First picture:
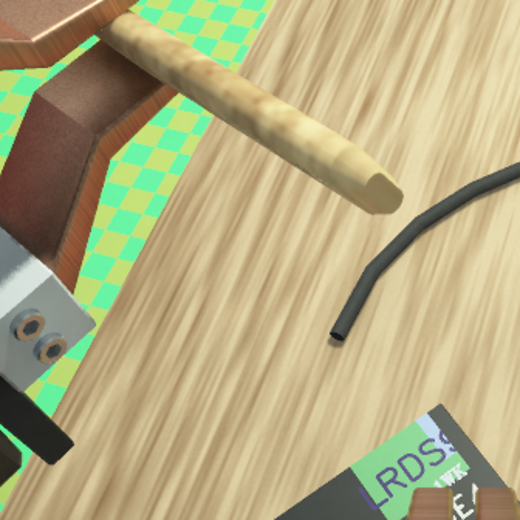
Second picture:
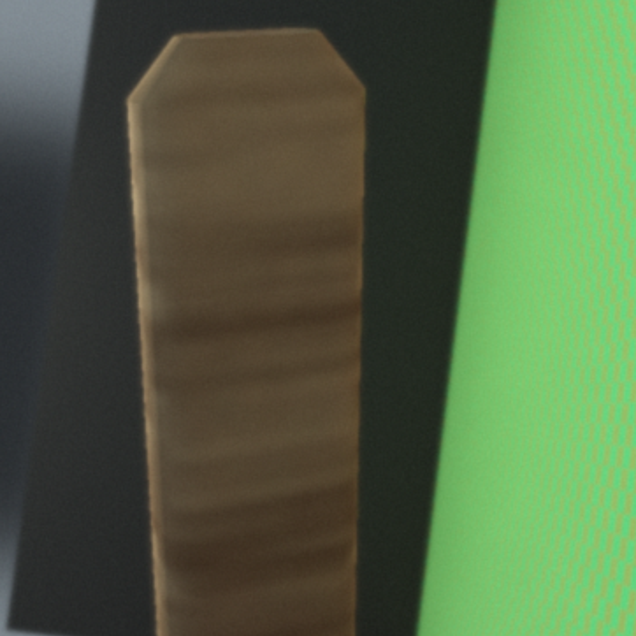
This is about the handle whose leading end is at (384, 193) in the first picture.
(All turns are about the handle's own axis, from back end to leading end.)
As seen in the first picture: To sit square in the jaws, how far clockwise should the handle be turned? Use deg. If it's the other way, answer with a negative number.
19
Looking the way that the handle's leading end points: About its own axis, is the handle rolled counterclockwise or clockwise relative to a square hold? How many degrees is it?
Clockwise, 19°
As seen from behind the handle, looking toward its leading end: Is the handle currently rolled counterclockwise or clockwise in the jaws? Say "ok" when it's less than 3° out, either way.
Clockwise
